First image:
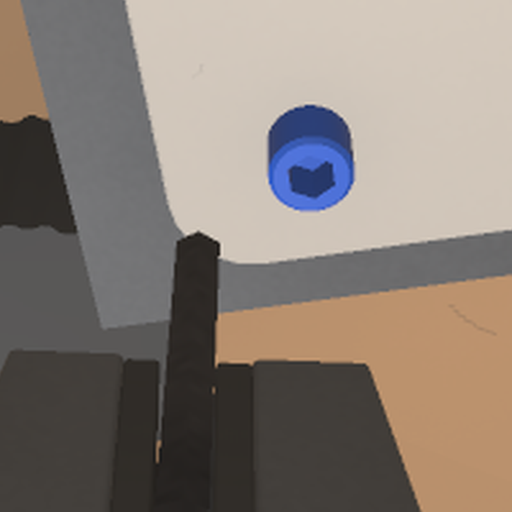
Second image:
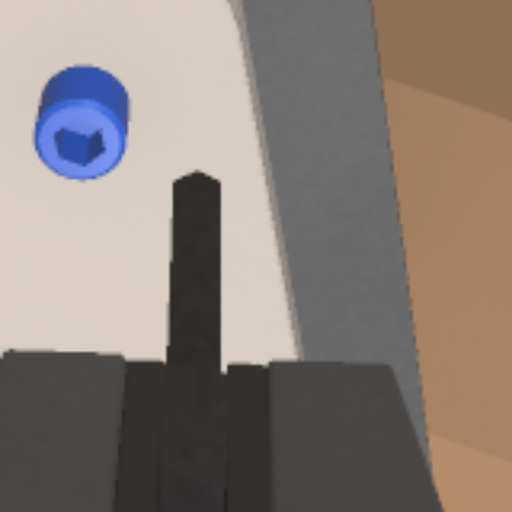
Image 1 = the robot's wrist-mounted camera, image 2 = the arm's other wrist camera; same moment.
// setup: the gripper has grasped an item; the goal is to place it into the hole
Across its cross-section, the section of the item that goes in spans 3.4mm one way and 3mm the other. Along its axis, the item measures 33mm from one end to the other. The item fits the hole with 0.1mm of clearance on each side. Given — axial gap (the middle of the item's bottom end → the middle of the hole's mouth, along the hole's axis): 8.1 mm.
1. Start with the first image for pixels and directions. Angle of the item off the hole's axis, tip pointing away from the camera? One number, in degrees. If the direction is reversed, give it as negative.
3

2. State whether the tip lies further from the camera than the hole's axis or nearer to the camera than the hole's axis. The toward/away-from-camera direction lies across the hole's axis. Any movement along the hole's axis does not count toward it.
Further

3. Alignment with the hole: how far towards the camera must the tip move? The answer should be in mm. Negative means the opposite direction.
1

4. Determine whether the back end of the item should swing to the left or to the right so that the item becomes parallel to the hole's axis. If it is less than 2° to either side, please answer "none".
none

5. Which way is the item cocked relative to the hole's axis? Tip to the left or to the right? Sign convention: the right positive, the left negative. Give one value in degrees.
1

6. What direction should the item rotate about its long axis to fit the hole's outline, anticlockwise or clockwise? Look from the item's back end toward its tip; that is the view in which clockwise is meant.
Anticlockwise

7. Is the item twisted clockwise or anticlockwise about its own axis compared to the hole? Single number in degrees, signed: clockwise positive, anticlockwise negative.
12
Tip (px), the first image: [197, 251]
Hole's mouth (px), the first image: [311, 177]
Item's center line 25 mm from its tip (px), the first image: [184, 468]
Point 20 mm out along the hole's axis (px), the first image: [323, 339]
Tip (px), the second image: [196, 191]
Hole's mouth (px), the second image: [79, 142]
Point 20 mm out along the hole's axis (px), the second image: [53, 314]
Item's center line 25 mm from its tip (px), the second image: [191, 465]
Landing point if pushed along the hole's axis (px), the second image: [199, 127]
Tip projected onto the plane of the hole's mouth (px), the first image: [199, 191]
